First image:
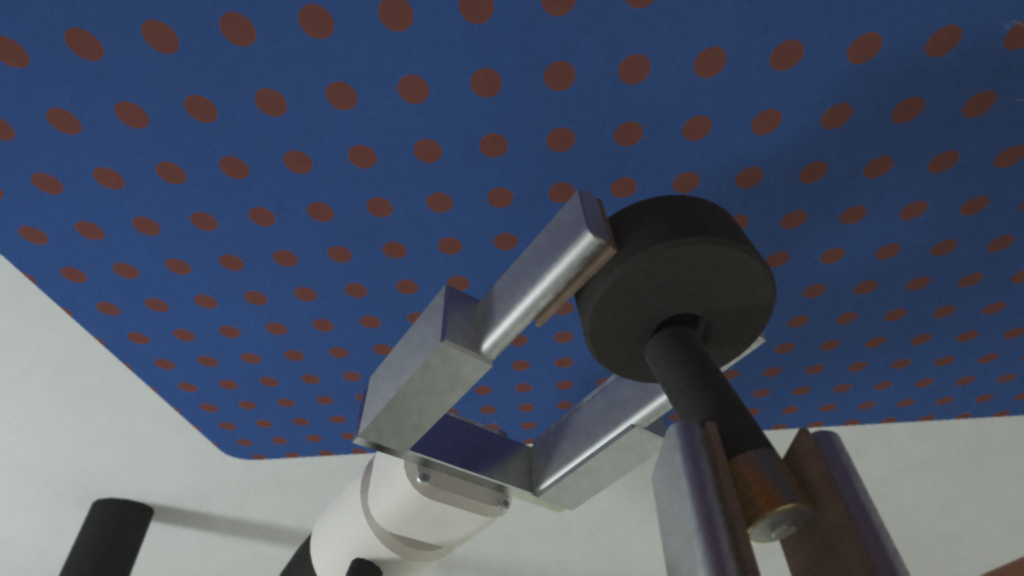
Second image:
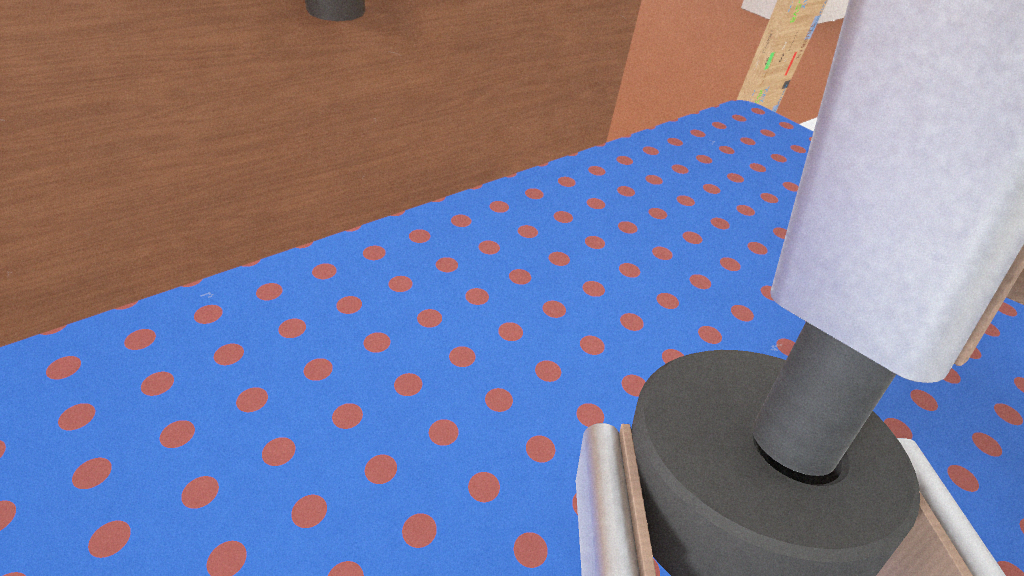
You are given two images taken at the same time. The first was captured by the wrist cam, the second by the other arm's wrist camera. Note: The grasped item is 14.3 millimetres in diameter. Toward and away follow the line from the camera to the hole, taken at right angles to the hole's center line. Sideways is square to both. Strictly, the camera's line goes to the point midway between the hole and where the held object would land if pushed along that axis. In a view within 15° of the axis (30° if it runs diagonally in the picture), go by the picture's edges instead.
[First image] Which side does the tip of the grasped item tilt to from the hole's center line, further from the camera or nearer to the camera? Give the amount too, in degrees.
nearer, 4°
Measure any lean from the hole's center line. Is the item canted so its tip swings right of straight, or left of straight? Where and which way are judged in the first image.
Left
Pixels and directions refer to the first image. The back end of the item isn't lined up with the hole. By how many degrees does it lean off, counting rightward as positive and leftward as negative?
+7°
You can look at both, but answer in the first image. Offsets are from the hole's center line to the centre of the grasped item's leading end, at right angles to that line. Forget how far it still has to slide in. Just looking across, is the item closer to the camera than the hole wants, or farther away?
closer
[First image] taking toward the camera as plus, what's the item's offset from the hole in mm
+1.8 mm
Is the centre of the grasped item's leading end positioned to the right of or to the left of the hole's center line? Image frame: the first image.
left
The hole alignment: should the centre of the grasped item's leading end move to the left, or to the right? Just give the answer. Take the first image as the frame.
right
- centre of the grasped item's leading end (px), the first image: [669, 345]
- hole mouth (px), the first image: [680, 336]
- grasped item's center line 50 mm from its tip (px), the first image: [781, 525]
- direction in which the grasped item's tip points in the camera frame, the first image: [-0.20, -0.62, 0.76]
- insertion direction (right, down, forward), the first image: [-0.06, -0.62, 0.78]
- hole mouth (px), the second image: [799, 447]
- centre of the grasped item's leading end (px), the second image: [792, 445]
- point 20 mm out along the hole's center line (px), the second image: [839, 366]
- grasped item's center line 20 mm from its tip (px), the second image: [844, 356]
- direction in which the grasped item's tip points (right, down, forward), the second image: [-0.16, 0.85, 0.50]
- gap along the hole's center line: 3.0 mm
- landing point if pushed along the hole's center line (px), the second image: [786, 456]
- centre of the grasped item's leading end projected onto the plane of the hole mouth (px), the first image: [666, 337]
